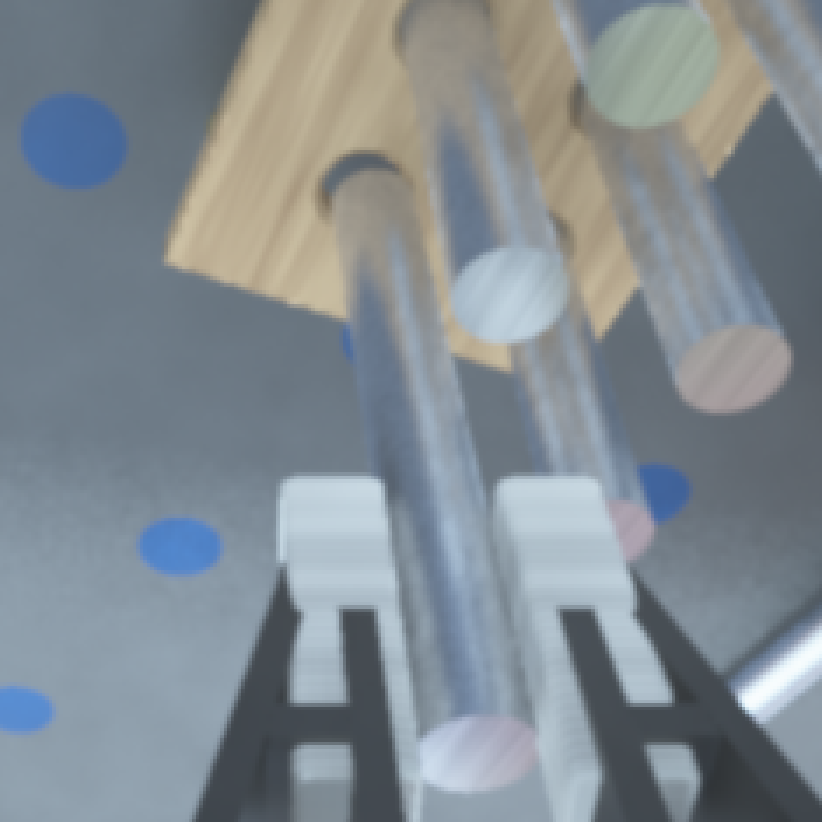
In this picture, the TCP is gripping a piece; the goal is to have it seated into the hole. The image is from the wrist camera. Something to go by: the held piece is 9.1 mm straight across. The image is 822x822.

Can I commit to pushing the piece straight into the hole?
No. Shift the piece 1 mm left. Then push it straight in.
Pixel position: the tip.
[373, 205]
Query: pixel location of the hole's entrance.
[363, 194]
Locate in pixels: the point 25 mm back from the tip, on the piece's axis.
[399, 344]
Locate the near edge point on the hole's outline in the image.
[358, 157]
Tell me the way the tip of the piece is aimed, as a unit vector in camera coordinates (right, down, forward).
[-0.03, -0.68, 0.74]
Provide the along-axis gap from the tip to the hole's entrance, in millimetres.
3 mm
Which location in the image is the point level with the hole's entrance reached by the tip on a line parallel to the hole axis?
[371, 190]
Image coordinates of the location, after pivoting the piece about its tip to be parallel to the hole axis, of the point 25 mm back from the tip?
[390, 344]
